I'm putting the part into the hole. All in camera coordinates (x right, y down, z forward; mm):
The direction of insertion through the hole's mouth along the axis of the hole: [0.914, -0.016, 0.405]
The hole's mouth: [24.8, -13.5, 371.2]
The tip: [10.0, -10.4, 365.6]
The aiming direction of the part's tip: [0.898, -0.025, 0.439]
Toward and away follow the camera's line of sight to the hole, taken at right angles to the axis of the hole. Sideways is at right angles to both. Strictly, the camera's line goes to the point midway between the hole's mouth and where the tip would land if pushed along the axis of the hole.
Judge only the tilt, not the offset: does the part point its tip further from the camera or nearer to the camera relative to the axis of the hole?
Further

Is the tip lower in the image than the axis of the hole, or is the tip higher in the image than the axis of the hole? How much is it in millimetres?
3 mm lower

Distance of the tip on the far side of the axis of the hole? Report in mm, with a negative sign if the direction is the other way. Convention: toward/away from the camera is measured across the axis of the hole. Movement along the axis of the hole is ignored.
1
